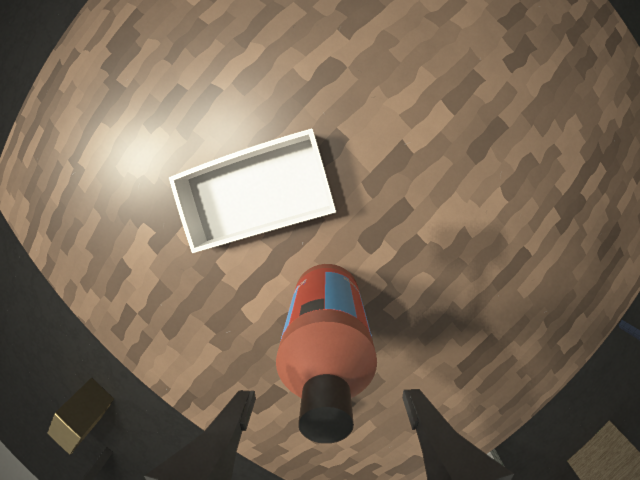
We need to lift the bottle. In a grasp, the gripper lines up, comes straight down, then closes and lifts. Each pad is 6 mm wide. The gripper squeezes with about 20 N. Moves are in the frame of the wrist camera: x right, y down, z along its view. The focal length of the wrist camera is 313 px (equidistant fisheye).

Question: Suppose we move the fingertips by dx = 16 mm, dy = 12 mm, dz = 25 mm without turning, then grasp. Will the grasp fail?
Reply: No

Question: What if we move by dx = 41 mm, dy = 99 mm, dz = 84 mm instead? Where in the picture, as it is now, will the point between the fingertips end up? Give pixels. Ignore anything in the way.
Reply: [373, 447]

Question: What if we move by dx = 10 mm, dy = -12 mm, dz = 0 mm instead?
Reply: [350, 374]
